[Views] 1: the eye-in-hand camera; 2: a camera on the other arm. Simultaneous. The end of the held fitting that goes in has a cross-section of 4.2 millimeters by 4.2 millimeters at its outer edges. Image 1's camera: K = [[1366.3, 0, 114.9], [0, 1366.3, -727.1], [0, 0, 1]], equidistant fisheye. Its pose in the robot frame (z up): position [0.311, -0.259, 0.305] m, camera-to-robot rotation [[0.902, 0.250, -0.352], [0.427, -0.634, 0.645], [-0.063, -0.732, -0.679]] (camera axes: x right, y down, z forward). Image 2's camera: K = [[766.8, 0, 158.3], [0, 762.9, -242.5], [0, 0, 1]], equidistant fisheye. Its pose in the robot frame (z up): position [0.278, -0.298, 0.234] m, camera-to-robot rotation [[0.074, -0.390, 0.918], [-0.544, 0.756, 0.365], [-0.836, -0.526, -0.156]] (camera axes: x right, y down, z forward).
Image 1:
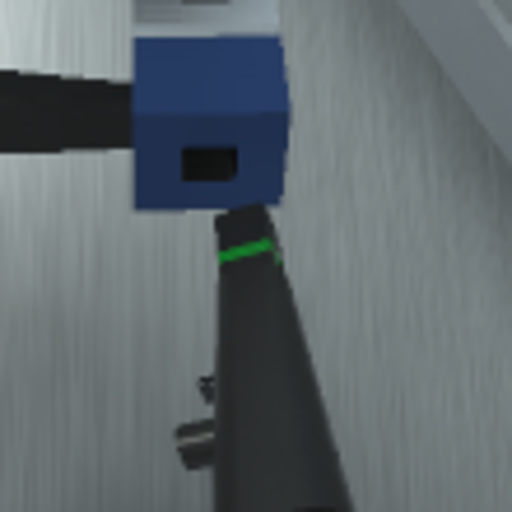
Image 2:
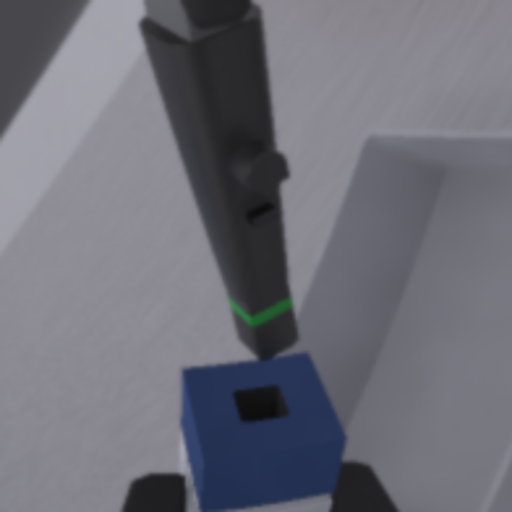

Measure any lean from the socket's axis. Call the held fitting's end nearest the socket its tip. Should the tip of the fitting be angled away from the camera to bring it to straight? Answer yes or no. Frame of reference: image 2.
no
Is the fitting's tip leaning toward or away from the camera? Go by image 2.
It's leaning away from the camera.
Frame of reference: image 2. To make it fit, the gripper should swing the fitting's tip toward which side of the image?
Left
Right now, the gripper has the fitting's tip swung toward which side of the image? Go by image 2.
Right
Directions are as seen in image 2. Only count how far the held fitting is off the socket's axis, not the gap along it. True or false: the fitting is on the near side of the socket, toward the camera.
False
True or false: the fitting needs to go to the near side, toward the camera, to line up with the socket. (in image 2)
True
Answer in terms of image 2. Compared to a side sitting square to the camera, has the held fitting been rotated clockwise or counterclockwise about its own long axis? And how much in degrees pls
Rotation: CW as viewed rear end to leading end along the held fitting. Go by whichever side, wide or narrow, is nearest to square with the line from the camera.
counterclockwise, 24°
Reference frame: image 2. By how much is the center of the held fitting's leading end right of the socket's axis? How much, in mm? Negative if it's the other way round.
0.2
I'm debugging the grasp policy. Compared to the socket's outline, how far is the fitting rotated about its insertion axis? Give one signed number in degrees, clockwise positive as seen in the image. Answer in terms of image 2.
-18°
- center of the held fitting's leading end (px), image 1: (245, 221)
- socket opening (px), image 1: (209, 164)
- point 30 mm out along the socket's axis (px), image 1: (226, 467)
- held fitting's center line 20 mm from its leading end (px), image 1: (268, 390)
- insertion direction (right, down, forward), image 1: [0.01, -0.19, 0.98]
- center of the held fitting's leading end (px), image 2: (269, 344)
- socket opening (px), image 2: (260, 403)
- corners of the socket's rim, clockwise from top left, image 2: (231, 390), (278, 384), (290, 416), (241, 423)
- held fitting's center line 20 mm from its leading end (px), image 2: (234, 181)
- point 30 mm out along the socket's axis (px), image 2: (283, 144)
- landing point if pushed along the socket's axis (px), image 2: (265, 383)
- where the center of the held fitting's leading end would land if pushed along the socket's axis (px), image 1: (241, 171)
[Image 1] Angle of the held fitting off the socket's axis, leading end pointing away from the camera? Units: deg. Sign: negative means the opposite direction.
12
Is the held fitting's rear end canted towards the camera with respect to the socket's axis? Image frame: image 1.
yes
